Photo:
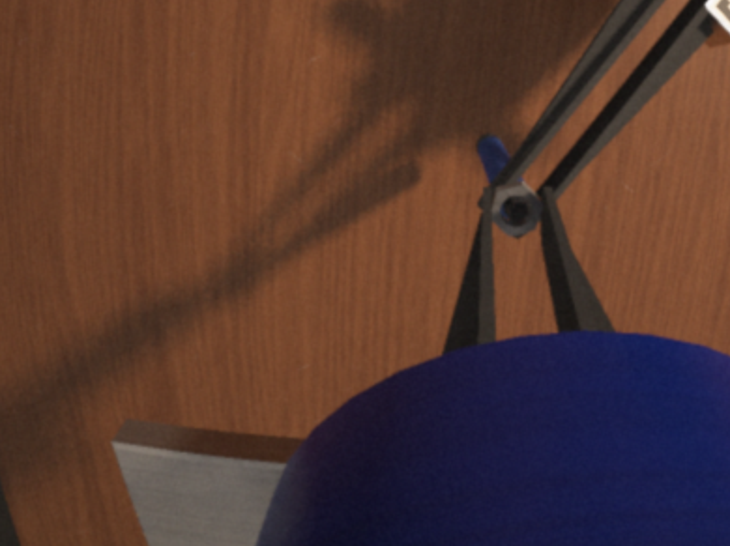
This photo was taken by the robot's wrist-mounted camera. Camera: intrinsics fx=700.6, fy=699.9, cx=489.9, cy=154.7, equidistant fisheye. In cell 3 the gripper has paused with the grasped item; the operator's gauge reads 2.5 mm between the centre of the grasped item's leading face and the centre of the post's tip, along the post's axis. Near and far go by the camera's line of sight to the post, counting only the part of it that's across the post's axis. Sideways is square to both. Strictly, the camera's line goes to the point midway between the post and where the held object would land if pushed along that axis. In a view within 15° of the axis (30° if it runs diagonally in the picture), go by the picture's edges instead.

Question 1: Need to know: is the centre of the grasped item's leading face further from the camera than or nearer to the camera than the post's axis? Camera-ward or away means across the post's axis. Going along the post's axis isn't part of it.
Nearer

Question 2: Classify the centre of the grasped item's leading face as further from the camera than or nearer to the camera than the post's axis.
Nearer
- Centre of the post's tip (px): [522, 216]
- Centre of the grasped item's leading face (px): [515, 205]
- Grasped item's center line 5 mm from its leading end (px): [516, 209]
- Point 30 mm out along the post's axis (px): [538, 249]
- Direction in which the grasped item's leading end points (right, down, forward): [-0.01, -0.14, 0.99]
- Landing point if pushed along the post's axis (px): [514, 203]
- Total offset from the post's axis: 4 mm
